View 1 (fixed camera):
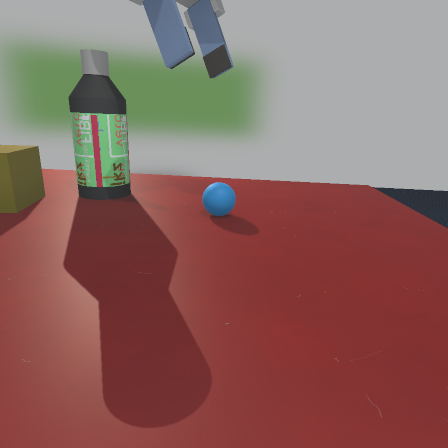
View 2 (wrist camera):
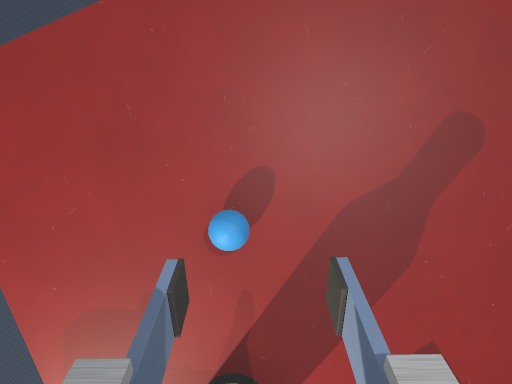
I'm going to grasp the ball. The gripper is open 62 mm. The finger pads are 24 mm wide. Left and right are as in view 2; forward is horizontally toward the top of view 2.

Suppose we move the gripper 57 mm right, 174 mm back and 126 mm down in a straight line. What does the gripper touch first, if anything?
The bottle
